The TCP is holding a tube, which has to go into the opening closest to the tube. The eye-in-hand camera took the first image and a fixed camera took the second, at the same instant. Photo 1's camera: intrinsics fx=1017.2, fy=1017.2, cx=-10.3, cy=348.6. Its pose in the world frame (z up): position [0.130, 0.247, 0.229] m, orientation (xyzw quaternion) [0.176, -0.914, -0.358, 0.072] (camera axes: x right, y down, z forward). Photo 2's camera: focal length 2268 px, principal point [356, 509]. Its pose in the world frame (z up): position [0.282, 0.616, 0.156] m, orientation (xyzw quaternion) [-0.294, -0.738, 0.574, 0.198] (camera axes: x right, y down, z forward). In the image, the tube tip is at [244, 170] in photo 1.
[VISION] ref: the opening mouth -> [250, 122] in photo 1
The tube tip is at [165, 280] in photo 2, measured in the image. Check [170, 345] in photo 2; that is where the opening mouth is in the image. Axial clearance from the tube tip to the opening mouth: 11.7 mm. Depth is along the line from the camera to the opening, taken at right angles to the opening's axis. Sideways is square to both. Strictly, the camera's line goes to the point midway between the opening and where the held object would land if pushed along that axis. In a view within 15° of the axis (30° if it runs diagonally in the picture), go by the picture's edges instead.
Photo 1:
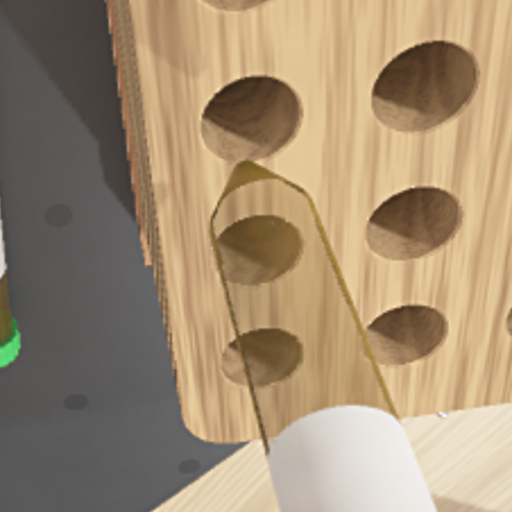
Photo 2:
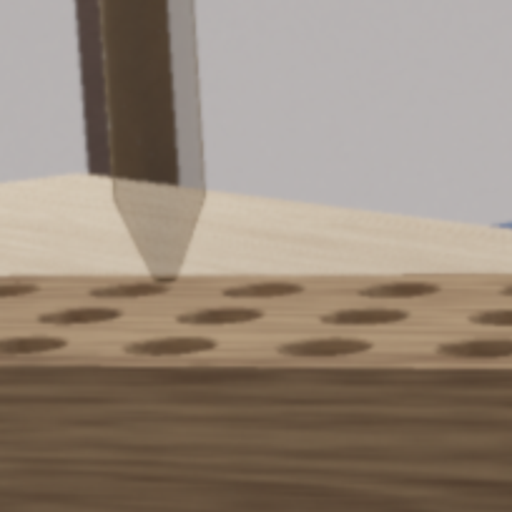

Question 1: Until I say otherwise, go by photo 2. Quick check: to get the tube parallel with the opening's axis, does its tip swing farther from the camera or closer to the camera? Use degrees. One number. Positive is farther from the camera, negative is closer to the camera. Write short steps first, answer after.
If it were straight, the tube would be seen about 81° from end-on
It's seen about 80° from end-on
Its tail end leans 81 - 80 = 1° closer to the camera, so its tip points farther from the camera
=> -1
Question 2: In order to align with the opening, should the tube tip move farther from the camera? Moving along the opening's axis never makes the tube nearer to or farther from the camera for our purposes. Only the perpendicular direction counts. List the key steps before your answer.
Photo 2: tip at [165, 280], opening at [170, 345]
Photo 1: tip at [244, 170], opening at [250, 122]
Let g be the gap along the axis, d the offset away from photo 2's camera, and s the offset to the right in photo 2
s ≈ -0.1 mm
In photo 2 it looks 10.9 mm out along the axis: 0.98 g + 0.19 d = 10.9
In photo 1 it looks -3.2 mm across the axis (right is positive): 1.0 d + 0.09 s = -3.2
Solving: g = 11.7 mm, d = -3.2 mm
=> Yes
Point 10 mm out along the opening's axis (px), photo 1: [262, 155]
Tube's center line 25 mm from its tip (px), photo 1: [278, 272]
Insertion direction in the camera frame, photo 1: [-0.01, -0.68, 0.73]
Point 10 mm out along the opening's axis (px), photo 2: [166, 287]
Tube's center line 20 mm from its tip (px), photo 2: [157, 160]
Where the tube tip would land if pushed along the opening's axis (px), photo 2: [170, 349]
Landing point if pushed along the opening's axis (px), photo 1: [231, 131]
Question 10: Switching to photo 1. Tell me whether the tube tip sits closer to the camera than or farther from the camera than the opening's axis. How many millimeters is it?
0.2 mm farther
